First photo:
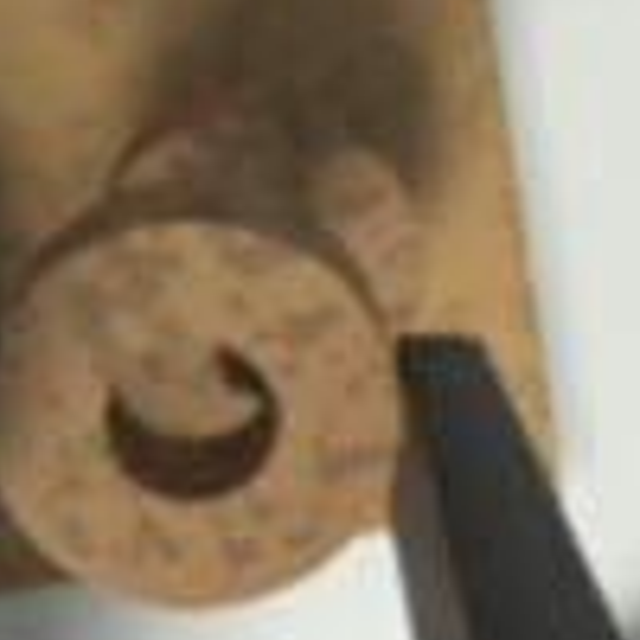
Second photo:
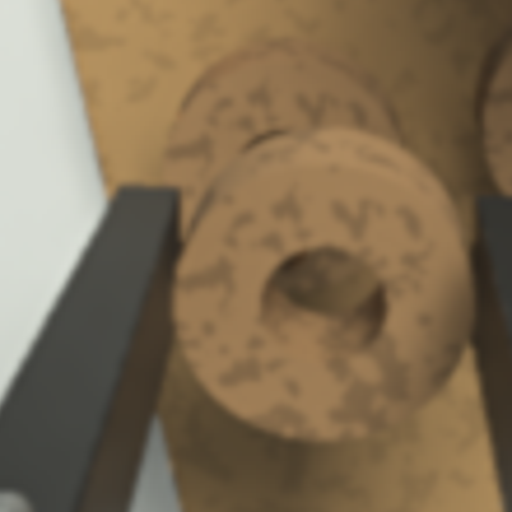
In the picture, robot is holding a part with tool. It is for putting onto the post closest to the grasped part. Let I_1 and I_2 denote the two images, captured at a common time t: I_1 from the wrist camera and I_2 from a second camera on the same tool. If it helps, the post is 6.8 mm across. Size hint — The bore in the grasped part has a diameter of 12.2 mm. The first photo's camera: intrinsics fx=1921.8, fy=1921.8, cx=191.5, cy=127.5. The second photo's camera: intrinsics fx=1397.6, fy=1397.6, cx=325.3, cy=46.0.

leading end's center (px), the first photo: [193, 361]
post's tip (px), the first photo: [261, 365]
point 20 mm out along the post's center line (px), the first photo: [268, 480]
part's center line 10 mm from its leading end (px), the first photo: [191, 414]
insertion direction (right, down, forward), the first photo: [0.01, -0.26, 0.97]
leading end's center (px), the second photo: [325, 259]
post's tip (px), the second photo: [276, 246]
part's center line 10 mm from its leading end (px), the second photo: [324, 301]
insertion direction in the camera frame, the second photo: [0.01, -0.26, 0.97]
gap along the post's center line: 1 mm
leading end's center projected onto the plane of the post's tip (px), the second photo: [325, 254]
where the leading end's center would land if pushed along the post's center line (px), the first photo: [193, 354]

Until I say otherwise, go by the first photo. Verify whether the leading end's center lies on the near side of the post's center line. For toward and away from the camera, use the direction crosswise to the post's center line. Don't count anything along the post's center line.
yes

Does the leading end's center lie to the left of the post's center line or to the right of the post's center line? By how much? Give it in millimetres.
left, 5 mm

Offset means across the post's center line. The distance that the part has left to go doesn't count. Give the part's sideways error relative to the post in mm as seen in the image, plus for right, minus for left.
-5 mm

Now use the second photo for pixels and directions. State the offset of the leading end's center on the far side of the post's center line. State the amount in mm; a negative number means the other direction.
0
